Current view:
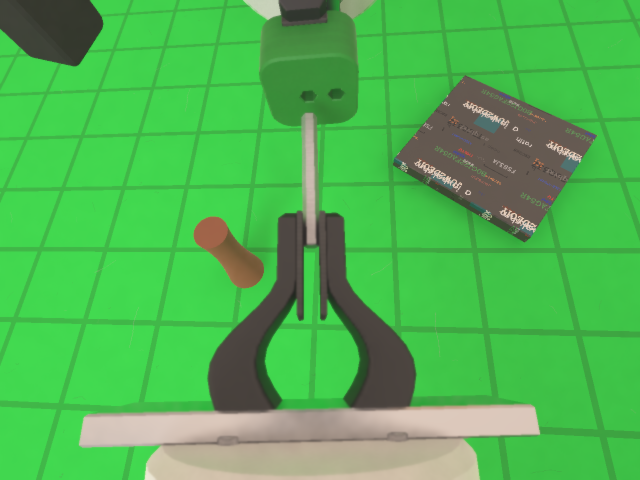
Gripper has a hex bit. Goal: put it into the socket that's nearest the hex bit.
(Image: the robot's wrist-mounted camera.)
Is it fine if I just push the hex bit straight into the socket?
No. Turn the hex bit 6° counterclockwise, as seen from its back end. Then slide it straight in.
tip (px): (309, 116)
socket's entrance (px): (308, 96)
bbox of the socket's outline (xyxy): [300, 91, 316, 102]
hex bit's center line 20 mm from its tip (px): (310, 175)
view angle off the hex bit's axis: 53°
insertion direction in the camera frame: [-0.02, -0.95, 0.32]
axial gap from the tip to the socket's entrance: 7.1 mm
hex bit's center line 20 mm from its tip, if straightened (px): (309, 174)
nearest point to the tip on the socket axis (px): (308, 116)
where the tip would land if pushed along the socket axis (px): (309, 97)
